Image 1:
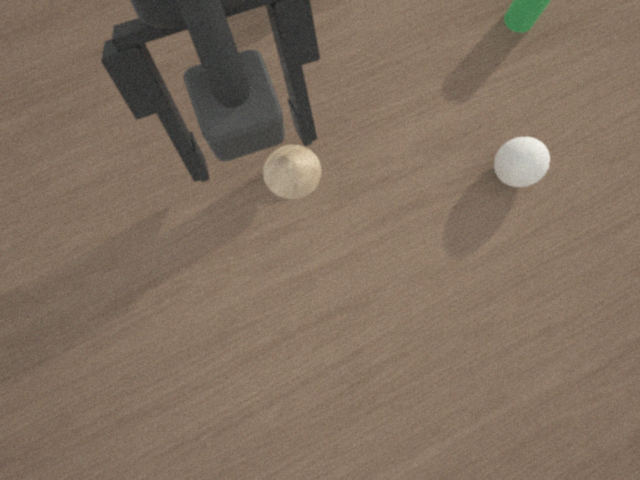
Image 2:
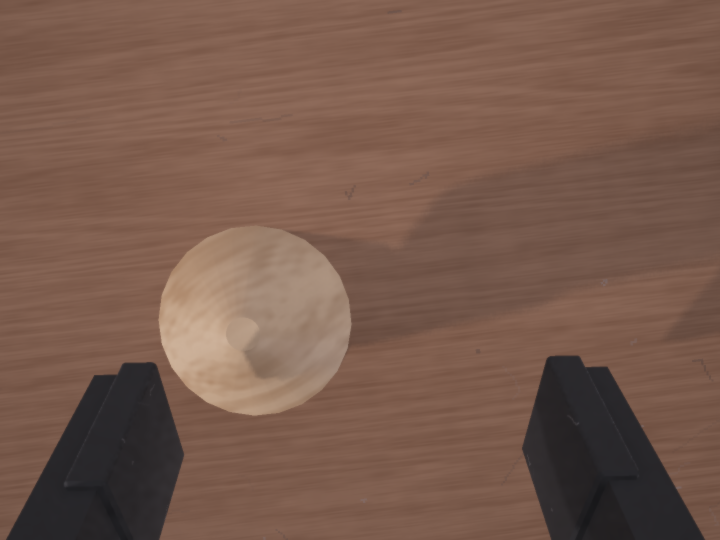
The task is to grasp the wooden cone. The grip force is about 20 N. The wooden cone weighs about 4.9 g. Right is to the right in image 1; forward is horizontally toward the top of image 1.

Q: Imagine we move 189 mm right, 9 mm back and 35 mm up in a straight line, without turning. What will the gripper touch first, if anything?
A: Nothing
